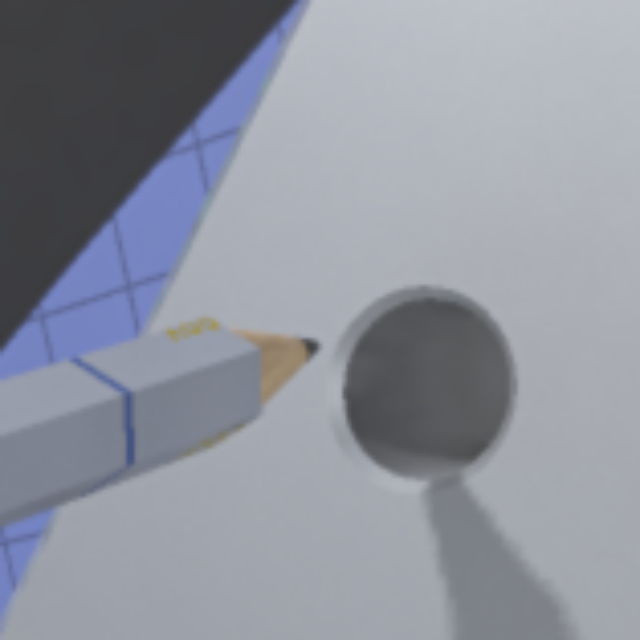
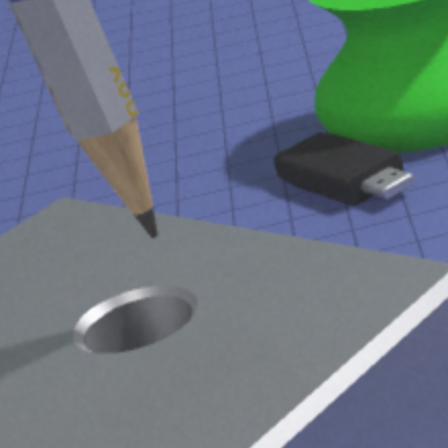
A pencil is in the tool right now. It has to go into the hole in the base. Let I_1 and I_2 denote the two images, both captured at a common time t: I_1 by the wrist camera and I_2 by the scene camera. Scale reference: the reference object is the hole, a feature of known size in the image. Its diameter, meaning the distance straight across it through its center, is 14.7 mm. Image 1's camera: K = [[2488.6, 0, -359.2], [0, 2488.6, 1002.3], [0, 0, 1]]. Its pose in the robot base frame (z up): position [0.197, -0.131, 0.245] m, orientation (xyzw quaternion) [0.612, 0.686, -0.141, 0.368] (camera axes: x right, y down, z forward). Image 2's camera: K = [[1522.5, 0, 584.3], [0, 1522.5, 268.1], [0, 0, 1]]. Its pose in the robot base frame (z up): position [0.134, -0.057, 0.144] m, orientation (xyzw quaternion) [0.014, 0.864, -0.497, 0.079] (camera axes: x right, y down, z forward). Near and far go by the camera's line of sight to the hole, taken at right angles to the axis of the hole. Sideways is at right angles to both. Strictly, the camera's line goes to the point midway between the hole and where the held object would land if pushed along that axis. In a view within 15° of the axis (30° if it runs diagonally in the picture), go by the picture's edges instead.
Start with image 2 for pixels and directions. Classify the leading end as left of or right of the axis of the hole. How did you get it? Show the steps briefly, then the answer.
Leading end at [154, 236], hole at [135, 318]
Gap along the axis ≈ 9.6 mm
Pushed straight in, it lands at [175, 297]
Its miss has a component of 43.9 px right
Scale that way ≈ 7.69 px/mm
Offset = 43.9 / 7.69 = 5.7 mm
Final answer: Right
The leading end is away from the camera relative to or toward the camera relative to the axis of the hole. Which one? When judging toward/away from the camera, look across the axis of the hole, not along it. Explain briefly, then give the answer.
Image 2: leading end at [154, 236], hole at [135, 318]
Image 1: leading end at [315, 346], hole at [419, 391]
Let g be the gap along the axis, d the offset away from image 2's camera, and s the offset to the right in image 2
s ≈ 5.7 mm
In image 2 it looks 9.6 mm out along the axis: 0.89 g + 0.46 d - 0.01 s = 9.6
In image 1 it looks 7.4 mm out along the axis: 0.44 g + 0.87 d + 0.2 s = 7.4
Solving: g = 9.7 mm, d = 2.3 mm
Final answer: Away
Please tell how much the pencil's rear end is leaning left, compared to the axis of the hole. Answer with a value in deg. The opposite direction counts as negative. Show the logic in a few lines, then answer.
Leading end at [154, 236]
20 mm back along its center line: [94, 103]
If it were straight, that would be at [108, 99]
The difference has a component of 14.7 px left
At about 8.2 px/mm, that's 14.7 / 8.2 = 1.8 mm
Its rear end leans asin(1.8 / 20) = 5° that way, so its leading end points right
Final answer: +5
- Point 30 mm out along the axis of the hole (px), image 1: [232, 426]
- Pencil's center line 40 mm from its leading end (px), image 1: [52, 437]
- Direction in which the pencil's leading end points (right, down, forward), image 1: [0.64, -0.34, 0.69]
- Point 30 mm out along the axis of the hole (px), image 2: [64, 115]
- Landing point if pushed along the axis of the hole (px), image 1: [371, 337]
